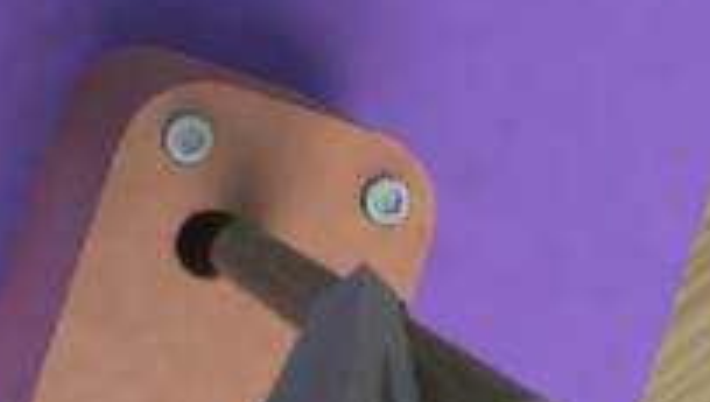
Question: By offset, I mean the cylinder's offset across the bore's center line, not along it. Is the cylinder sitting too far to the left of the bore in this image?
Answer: No
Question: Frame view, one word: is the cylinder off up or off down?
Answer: down
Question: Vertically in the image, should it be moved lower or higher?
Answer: Higher
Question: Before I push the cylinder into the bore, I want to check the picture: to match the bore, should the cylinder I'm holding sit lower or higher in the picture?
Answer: higher
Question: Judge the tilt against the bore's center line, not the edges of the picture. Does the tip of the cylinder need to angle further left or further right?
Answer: Further right
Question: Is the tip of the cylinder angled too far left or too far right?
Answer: Too far left
